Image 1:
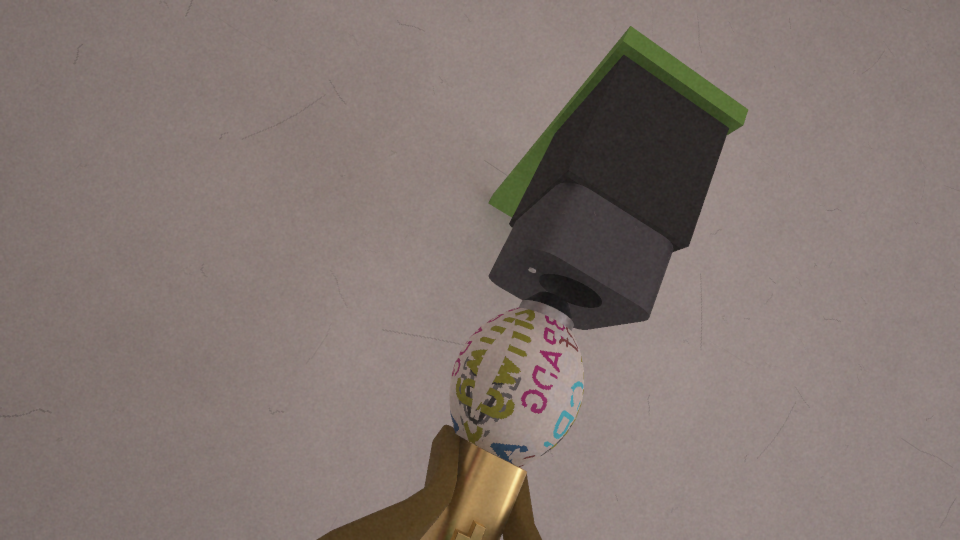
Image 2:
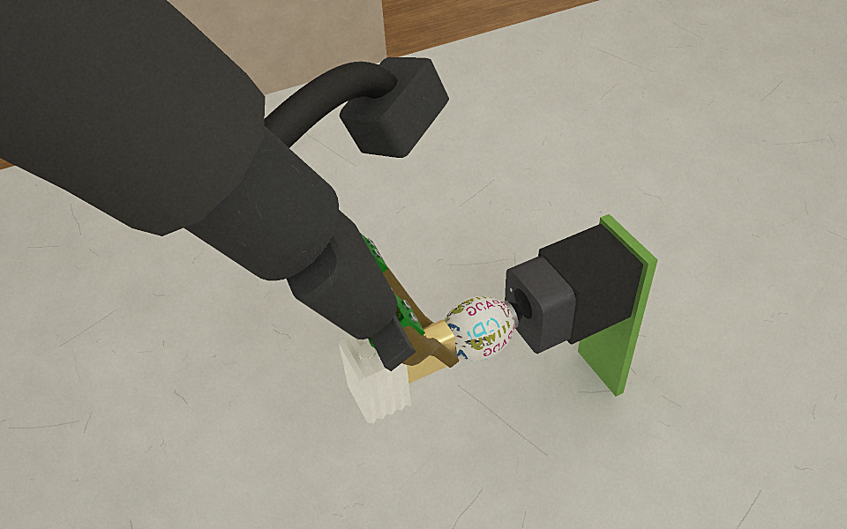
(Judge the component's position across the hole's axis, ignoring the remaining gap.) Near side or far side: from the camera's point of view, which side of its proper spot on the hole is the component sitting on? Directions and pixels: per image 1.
Far side
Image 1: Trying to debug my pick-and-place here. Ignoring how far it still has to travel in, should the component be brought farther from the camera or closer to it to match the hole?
Closer
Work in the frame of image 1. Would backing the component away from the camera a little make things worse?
Yes
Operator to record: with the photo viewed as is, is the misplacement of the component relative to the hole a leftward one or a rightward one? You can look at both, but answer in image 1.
Leftward
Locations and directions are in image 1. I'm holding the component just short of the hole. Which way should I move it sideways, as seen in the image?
Right.
